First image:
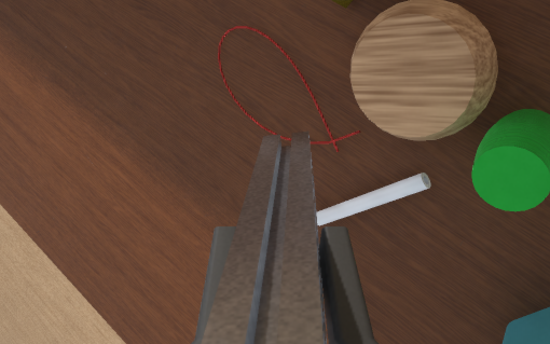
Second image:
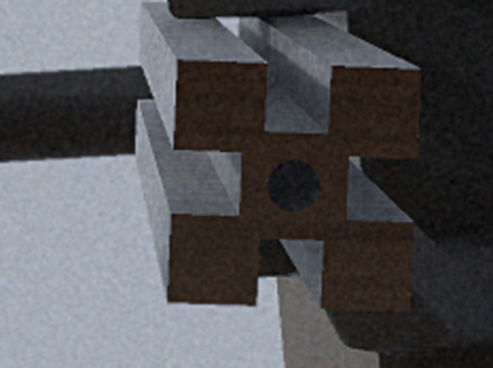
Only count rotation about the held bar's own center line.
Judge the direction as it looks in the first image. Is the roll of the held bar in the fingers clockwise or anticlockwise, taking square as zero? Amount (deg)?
7.6° anticlockwise
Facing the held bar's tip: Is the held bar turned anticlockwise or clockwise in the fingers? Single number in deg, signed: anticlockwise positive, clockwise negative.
-7.6
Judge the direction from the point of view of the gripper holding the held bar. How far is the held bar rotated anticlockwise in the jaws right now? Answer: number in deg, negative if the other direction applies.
7.6
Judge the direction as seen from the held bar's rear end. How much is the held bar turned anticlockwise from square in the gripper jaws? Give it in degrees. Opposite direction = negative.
7.6
